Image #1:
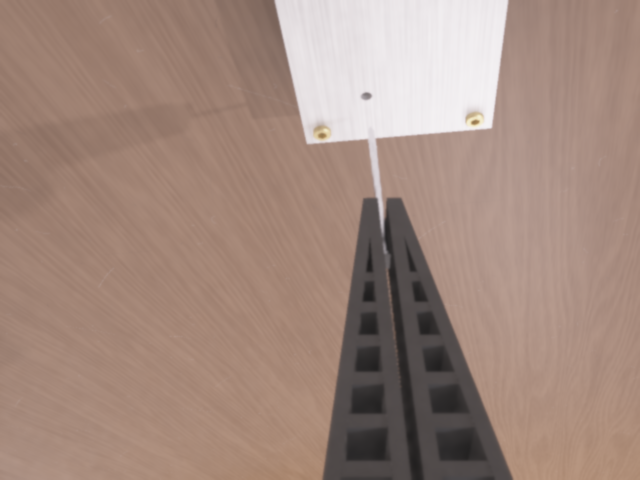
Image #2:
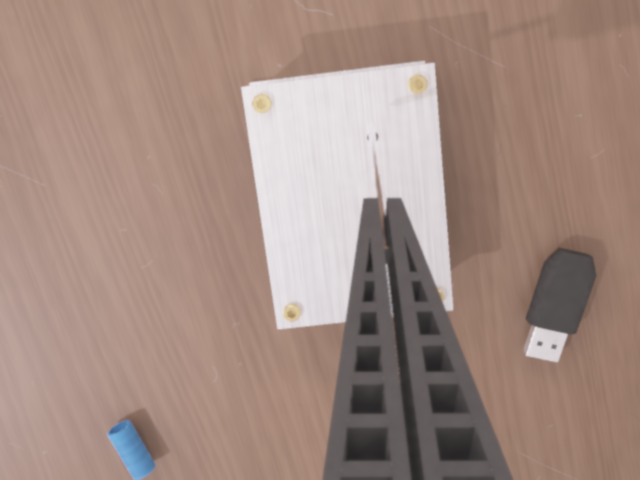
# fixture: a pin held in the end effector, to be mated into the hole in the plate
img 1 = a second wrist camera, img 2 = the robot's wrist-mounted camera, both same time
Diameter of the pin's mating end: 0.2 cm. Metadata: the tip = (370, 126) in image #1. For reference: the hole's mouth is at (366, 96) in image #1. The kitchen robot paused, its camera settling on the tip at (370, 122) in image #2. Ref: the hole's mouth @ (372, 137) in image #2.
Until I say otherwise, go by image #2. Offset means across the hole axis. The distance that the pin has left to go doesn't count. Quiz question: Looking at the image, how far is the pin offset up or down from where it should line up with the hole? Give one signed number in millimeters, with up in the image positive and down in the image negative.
+5.3 mm
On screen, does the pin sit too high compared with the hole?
Yes
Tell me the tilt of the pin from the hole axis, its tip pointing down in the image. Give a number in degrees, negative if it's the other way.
-21.8
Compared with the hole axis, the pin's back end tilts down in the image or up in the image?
Down
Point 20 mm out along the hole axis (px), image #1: (369, 150)
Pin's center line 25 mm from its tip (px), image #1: (375, 171)
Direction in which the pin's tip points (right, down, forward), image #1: [0.00, -0.61, 0.79]
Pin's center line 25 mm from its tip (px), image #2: (375, 167)
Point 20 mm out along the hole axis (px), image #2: (377, 146)
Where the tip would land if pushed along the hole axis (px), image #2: (369, 119)
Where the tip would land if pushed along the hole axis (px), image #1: (369, 108)
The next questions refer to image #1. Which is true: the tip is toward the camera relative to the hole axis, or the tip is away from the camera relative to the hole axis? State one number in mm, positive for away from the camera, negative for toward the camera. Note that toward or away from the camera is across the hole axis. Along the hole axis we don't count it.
+5.3
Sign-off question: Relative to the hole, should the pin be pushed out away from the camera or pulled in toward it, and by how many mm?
In toward the camera, 5.3 mm
